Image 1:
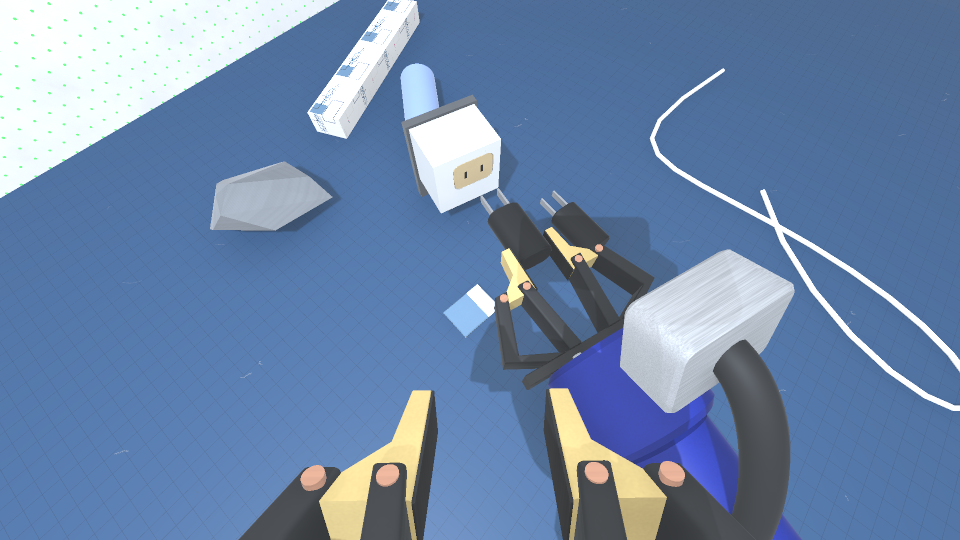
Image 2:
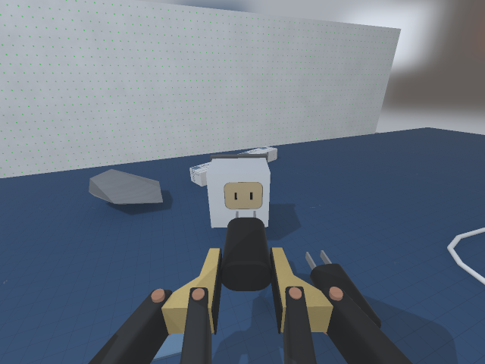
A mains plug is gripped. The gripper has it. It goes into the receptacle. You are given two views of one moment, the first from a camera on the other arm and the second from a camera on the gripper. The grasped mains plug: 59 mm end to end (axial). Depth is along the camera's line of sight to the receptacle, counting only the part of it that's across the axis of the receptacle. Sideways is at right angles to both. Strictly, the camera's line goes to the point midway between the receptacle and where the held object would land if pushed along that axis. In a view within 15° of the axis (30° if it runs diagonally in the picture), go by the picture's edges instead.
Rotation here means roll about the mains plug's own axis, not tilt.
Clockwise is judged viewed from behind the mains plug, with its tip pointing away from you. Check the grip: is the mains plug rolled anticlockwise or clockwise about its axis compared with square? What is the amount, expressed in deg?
anticlockwise, 1°
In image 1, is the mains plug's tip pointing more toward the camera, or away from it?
away
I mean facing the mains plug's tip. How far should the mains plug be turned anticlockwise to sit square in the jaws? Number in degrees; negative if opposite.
1
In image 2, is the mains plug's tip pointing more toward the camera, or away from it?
away
